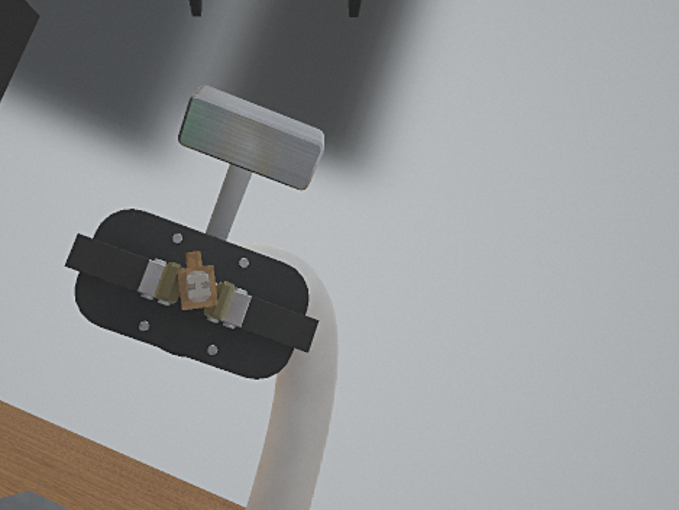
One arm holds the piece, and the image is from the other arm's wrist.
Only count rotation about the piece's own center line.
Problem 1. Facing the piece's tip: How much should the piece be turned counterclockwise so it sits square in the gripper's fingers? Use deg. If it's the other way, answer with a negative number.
-27.4
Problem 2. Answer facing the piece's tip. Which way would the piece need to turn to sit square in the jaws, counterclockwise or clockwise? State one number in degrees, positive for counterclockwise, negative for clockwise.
-27.4
